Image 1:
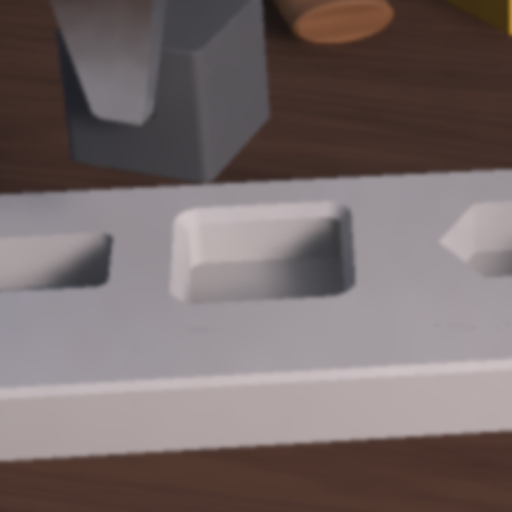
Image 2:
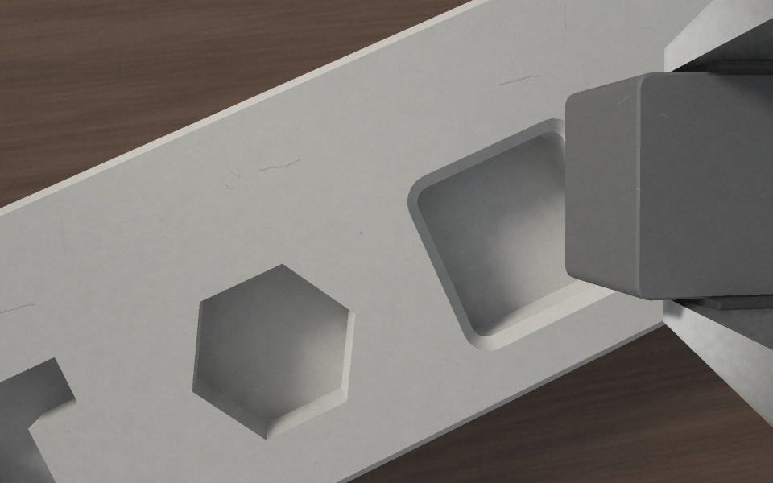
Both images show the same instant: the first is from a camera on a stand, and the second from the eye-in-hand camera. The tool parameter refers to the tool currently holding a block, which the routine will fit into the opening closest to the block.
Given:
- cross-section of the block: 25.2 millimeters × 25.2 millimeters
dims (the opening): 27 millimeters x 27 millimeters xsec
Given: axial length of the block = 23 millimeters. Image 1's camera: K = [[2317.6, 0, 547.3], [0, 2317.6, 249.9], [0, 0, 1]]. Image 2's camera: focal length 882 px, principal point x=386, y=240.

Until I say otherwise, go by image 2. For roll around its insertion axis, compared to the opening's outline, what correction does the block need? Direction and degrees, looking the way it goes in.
Counterclockwise 23.6°

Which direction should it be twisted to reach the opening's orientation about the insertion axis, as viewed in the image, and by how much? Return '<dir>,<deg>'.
counterclockwise,23.6

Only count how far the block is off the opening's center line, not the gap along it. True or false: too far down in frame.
False

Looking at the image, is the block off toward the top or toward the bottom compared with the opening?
It's off toward the top of the image.

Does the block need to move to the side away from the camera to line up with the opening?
No

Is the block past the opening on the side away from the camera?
Yes

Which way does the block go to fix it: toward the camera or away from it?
Toward the camera, 10.6 mm.
